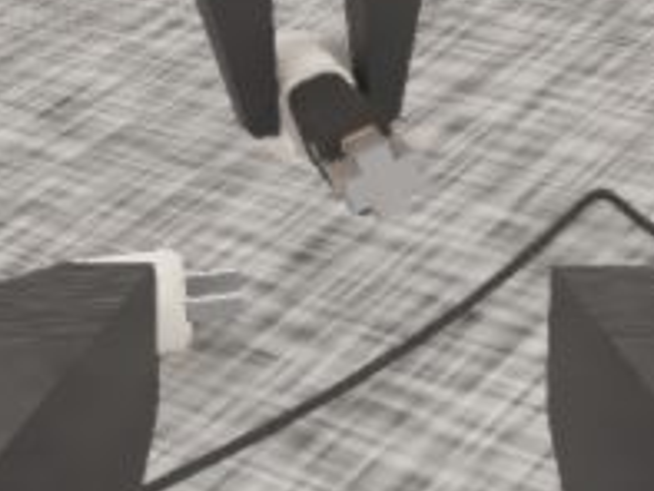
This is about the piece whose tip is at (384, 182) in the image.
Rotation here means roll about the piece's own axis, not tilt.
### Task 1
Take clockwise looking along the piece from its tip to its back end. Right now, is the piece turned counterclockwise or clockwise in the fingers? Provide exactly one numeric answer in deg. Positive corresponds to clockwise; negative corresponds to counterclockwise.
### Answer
-18
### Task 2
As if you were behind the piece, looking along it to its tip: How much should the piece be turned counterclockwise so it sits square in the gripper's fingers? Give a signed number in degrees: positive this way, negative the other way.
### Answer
18
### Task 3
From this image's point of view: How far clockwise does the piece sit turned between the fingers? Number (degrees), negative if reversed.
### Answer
-18
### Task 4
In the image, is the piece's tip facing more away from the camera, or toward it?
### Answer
toward
